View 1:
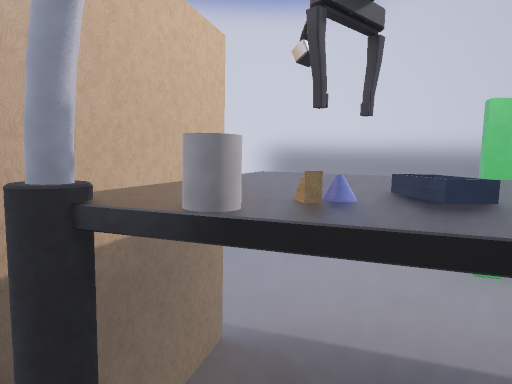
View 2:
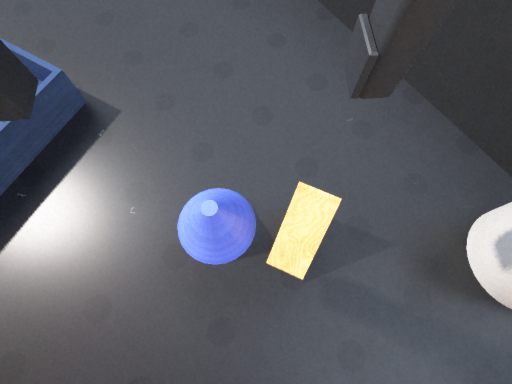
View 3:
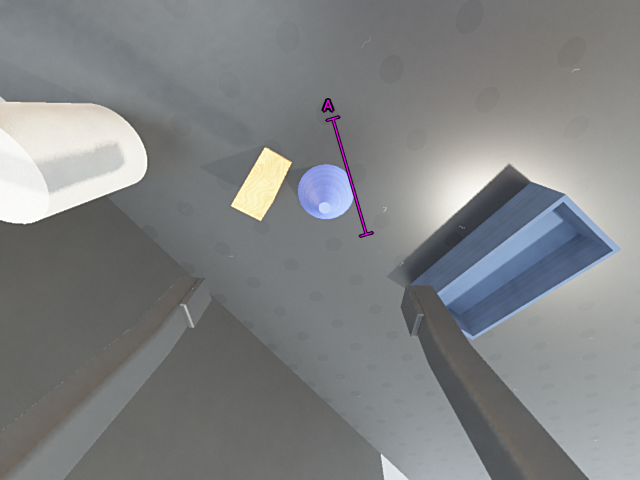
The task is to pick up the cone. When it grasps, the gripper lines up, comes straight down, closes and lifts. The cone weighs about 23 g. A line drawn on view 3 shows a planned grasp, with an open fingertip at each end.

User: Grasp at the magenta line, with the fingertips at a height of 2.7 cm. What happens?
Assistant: The fingers miss it, and close on air.
